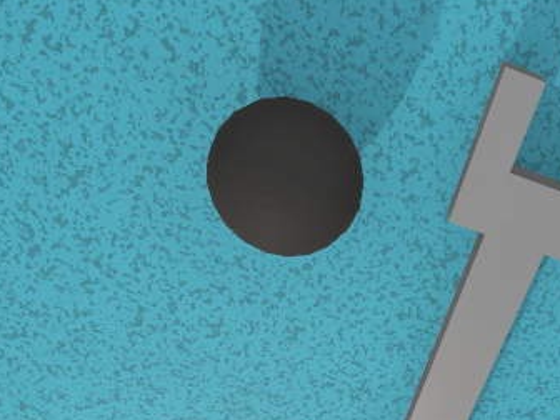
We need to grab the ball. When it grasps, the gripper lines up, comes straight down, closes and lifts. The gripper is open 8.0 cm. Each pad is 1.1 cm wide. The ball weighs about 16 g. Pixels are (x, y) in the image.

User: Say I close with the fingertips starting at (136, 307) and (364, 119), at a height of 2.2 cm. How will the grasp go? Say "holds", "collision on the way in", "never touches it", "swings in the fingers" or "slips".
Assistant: holds
